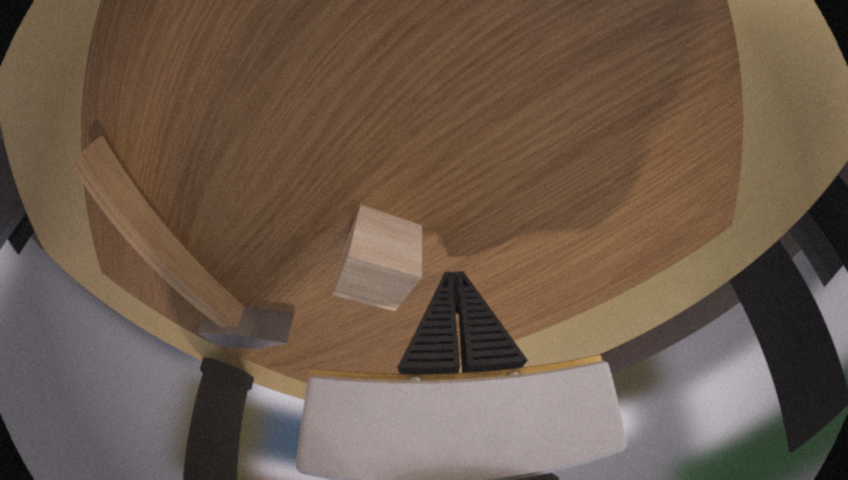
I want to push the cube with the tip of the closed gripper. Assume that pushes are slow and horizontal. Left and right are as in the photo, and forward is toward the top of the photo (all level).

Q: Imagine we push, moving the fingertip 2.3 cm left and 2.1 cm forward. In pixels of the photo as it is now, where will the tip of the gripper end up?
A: [402, 246]

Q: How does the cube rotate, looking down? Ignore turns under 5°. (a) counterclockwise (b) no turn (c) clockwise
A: a
